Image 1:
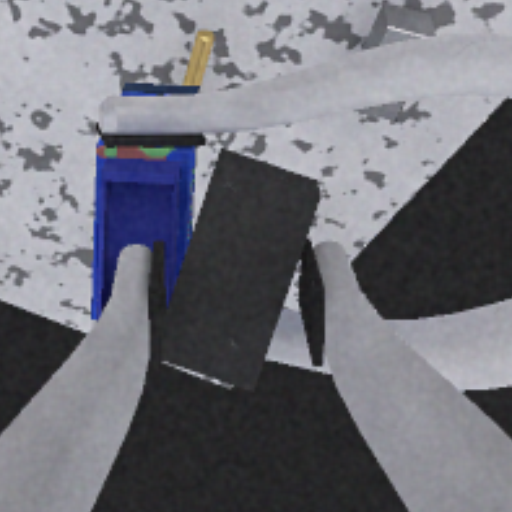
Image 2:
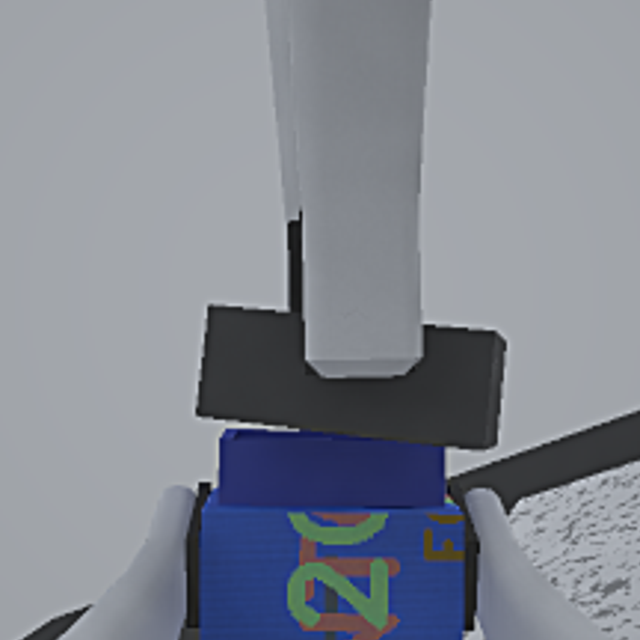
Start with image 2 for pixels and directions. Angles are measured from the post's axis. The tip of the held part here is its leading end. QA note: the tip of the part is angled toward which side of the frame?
Left
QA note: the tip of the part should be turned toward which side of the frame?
Right
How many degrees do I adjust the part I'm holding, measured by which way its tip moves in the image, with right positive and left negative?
6°
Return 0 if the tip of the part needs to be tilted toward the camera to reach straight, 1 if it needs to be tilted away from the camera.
1
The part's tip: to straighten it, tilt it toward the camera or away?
Away, by 4°.
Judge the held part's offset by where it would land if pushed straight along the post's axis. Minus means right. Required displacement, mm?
2.6 mm
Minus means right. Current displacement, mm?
-2.6 mm
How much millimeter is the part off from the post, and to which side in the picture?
2.6 mm to the right
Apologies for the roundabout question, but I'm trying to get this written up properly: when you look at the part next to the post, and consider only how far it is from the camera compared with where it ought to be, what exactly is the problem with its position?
It's too close to the camera
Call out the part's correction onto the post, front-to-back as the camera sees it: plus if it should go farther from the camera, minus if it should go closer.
+18.4 mm
